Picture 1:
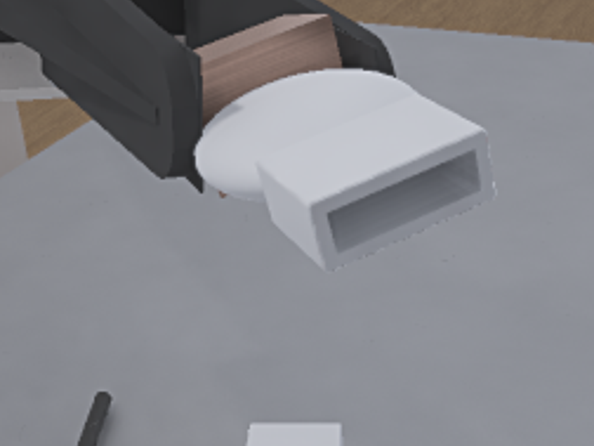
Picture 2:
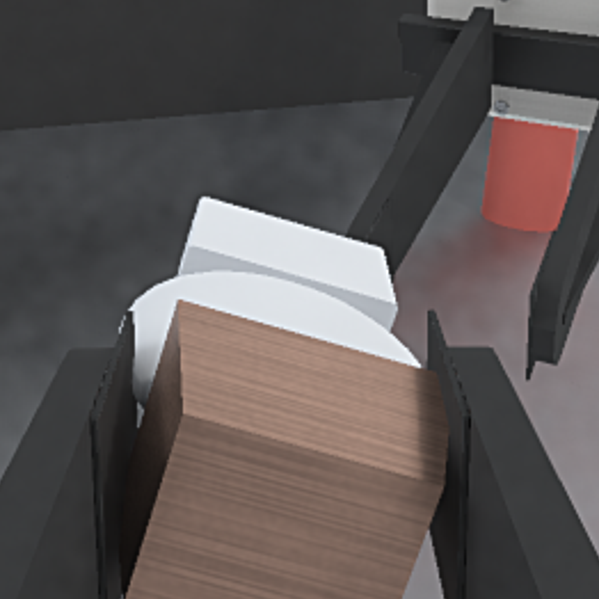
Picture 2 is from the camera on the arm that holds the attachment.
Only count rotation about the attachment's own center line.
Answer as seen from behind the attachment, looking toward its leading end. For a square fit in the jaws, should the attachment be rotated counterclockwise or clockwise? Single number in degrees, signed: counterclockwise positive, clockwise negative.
17
